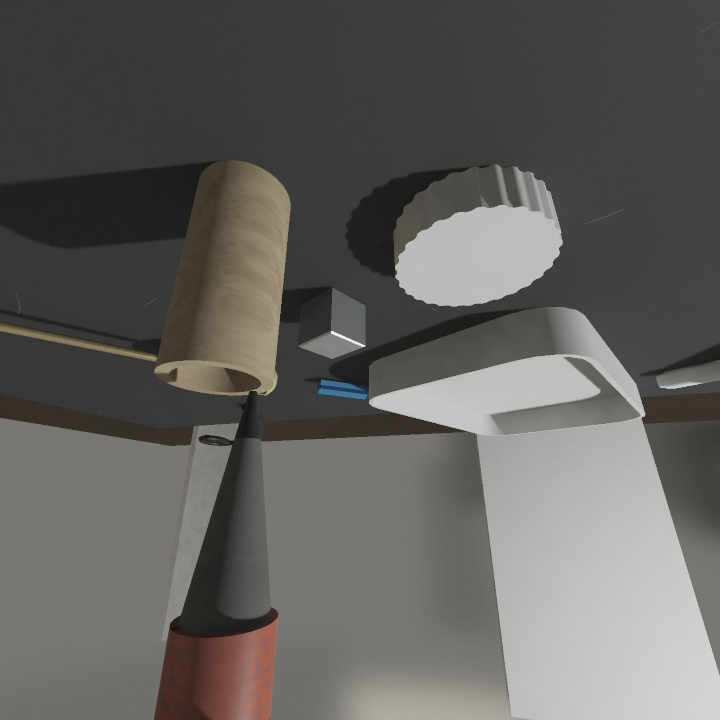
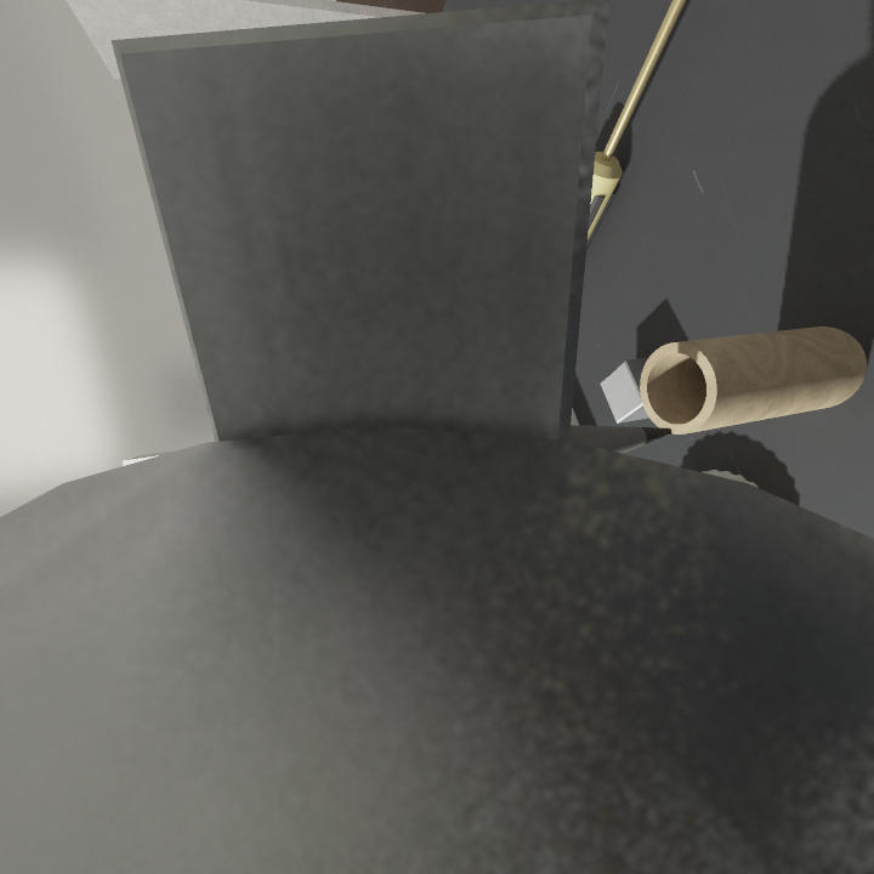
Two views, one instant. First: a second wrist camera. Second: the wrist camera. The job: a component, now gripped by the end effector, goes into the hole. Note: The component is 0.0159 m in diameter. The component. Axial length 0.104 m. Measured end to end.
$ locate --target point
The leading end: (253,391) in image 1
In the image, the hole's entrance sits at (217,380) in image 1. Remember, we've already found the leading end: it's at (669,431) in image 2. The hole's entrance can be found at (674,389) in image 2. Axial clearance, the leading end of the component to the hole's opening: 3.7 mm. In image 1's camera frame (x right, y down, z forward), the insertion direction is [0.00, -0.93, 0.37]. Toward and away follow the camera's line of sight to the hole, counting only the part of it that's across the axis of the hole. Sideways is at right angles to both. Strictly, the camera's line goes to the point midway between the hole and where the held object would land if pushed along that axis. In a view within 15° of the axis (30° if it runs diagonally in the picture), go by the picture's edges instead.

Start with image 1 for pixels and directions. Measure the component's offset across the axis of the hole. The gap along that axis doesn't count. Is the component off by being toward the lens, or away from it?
Toward the lens, 7 mm.
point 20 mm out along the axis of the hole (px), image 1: (200,481)
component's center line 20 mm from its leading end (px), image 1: (240,502)
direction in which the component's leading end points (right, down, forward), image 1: [0.00, -0.93, 0.36]
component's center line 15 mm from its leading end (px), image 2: (618,440)
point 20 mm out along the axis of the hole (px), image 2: (607,398)
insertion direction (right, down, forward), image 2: [0.95, -0.15, 0.27]
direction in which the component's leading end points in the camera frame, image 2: [0.95, -0.14, 0.27]
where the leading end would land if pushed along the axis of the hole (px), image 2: (681,429)
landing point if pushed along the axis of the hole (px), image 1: (255,373)
